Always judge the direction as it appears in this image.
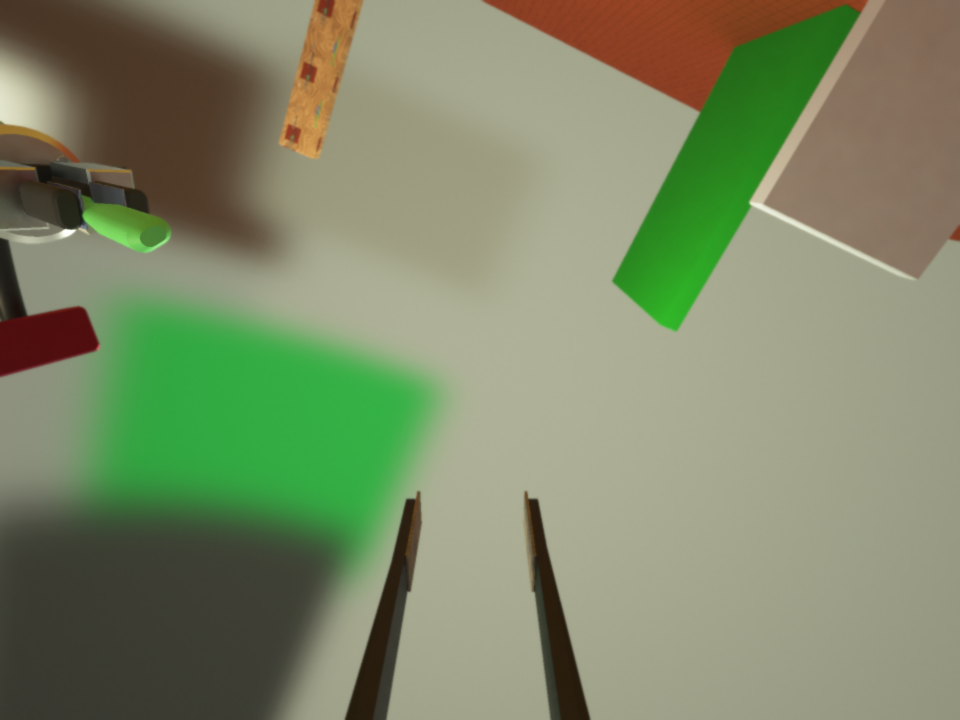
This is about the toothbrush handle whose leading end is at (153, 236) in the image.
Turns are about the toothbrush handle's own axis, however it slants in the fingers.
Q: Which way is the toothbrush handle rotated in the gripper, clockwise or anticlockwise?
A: Anticlockwise
